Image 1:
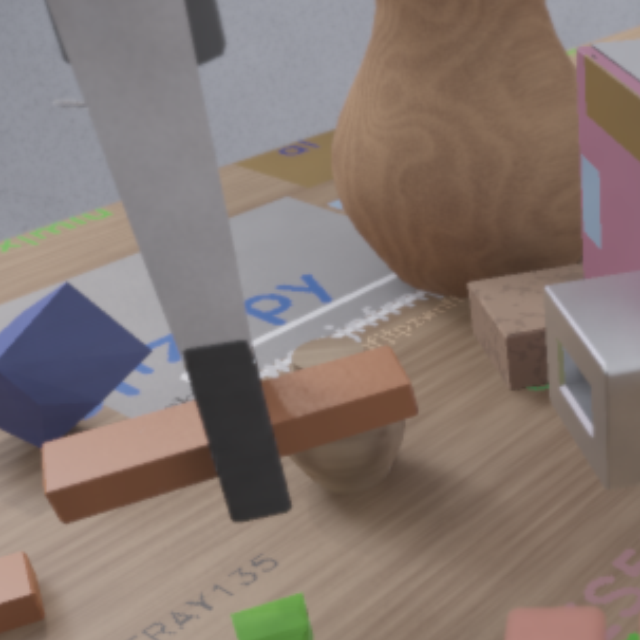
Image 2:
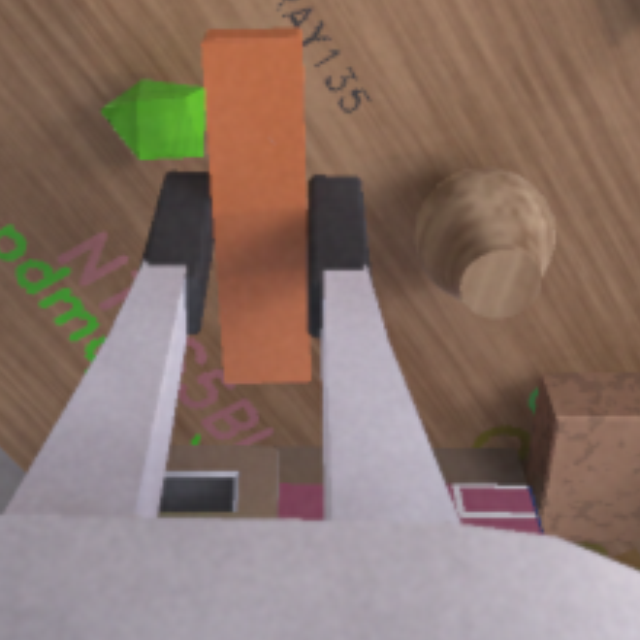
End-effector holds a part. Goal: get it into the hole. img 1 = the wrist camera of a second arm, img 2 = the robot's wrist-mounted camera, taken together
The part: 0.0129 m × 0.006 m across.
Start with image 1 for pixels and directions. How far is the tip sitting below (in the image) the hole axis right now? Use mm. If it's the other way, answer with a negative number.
-6

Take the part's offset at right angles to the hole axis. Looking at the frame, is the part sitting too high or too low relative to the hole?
Too high

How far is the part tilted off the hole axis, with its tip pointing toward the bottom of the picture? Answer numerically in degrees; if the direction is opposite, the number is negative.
-6

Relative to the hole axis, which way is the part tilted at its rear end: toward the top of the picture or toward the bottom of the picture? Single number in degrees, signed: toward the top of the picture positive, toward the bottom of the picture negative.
-6

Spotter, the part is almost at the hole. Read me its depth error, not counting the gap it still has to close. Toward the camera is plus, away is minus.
-11 mm

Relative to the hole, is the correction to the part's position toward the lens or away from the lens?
Toward the lens
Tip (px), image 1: (405, 378)
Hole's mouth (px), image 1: (574, 386)
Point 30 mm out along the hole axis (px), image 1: (382, 424)
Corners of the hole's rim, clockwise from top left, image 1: (558, 343), (589, 388), (590, 431), (560, 385)
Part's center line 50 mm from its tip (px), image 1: (69, 478)
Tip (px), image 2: (268, 374)
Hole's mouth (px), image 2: (188, 490)
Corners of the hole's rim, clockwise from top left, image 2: (146, 473), (234, 474), (232, 508), (140, 508)
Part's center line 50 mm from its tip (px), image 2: (253, 52)
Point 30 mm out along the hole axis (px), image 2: (183, 343)
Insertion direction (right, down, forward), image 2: [-0.04, 0.87, 0.50]
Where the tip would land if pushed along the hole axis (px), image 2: (266, 489)
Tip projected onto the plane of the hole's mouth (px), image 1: (549, 352)
